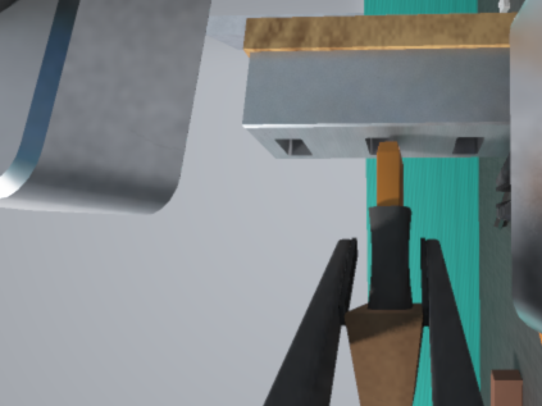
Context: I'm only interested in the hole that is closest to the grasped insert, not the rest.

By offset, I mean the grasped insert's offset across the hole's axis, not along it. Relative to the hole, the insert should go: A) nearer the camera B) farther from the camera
B
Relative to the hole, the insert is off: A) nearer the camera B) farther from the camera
A
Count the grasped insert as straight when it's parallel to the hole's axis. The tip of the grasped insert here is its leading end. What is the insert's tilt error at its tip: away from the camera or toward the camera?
The tip is off by 3° toward the camera.
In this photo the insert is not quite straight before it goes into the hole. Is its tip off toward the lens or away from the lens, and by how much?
Toward the lens, 3°
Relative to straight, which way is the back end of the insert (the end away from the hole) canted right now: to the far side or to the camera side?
Far side
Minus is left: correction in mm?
-4.1 mm
